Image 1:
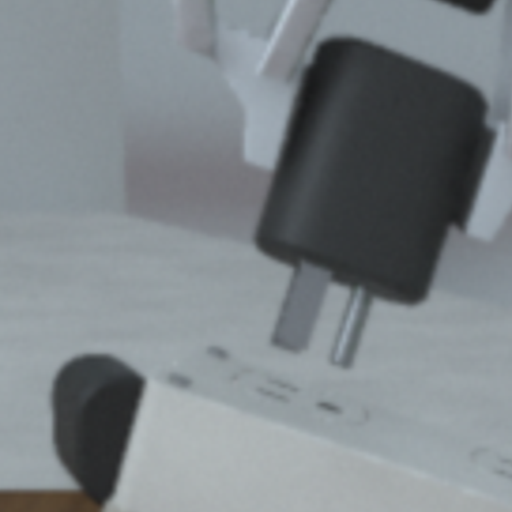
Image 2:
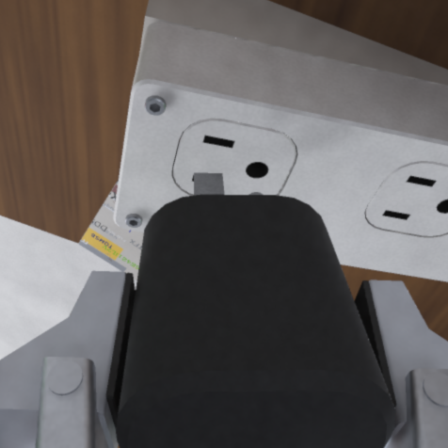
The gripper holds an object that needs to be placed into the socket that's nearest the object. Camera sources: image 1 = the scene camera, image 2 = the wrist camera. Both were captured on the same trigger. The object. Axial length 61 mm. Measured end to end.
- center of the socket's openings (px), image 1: [301, 397]
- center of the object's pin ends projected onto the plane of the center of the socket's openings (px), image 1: [298, 399]
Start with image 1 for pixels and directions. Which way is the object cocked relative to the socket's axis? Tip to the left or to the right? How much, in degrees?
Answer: left, 1°
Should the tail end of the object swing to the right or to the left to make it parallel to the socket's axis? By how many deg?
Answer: left, 1°
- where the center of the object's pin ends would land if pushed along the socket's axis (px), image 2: [229, 172]
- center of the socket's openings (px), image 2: [233, 165]
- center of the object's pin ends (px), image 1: [311, 356]
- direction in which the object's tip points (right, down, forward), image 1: [-0.31, 0.95, 0.01]
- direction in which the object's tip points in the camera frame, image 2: [-0.04, -0.53, 0.85]
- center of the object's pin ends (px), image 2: [229, 199]
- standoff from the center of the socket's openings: 9.1 mm
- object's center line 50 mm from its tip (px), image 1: [389, 120]
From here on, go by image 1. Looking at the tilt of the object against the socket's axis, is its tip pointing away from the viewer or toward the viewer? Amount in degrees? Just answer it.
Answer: toward, 15°
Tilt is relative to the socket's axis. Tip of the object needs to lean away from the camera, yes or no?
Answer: Yes
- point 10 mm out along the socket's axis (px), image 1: [316, 351]
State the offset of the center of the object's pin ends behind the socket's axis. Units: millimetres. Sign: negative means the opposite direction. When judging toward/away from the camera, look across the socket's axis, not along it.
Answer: -2.2
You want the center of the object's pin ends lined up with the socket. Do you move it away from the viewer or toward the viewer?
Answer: away
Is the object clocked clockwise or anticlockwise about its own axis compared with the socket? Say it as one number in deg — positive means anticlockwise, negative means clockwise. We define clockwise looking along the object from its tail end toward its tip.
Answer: 12
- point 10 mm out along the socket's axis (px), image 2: [233, 195]
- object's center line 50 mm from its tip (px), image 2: [250, 378]
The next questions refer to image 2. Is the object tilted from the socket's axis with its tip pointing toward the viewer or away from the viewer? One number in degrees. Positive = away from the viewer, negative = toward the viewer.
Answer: 14
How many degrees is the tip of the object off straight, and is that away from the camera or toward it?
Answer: 14°, away from the camera
